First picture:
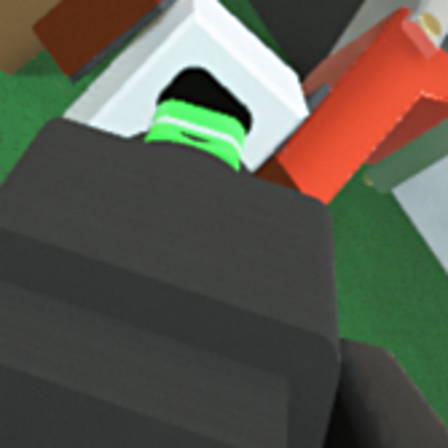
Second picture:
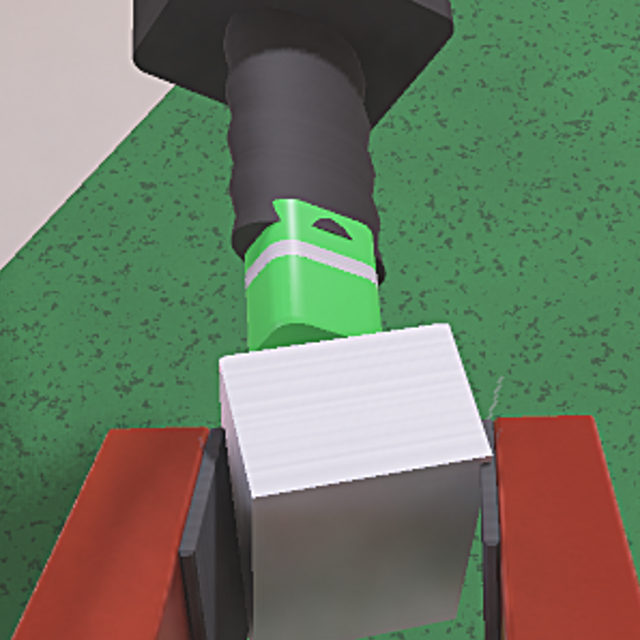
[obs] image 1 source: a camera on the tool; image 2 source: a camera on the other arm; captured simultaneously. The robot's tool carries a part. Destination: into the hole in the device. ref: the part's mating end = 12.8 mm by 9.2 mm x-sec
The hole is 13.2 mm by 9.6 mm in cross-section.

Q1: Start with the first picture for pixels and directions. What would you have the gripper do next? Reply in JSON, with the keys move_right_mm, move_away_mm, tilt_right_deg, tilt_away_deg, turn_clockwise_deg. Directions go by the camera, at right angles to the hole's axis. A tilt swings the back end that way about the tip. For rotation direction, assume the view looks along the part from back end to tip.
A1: {"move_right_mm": 1.6, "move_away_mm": -1.5, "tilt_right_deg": 6, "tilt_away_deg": 7, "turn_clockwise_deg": 29}

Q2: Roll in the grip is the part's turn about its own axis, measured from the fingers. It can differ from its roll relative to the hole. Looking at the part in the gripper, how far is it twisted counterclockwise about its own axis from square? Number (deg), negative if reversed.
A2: -0.4
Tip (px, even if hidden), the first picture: [195, 141]
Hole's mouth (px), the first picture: [204, 112]
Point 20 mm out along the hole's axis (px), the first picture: [211, 175]
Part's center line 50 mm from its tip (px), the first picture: [152, 296]
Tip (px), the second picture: [317, 357]
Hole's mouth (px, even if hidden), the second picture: [331, 393]
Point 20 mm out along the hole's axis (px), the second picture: [288, 240]
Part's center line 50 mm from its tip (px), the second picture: [292, 18]
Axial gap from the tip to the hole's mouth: 6 mm
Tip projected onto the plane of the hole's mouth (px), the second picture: [330, 405]
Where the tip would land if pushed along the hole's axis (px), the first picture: [194, 123]

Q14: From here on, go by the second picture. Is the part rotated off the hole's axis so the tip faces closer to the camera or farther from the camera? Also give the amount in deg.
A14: Closer, 1.9°

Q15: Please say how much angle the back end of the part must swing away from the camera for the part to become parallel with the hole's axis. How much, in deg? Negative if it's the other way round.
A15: -1.9
